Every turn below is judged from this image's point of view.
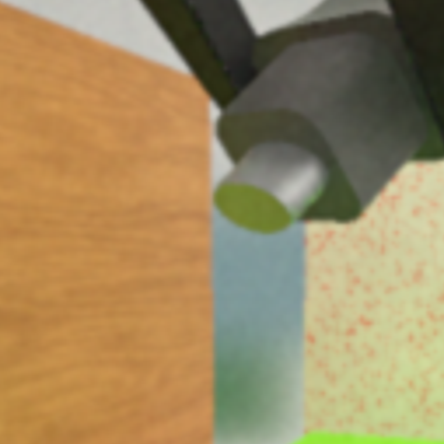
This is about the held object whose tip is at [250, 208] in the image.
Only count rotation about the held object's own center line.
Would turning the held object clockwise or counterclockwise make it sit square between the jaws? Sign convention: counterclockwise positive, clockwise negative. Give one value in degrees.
-5

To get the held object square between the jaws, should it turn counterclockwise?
No

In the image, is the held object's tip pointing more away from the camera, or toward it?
Toward
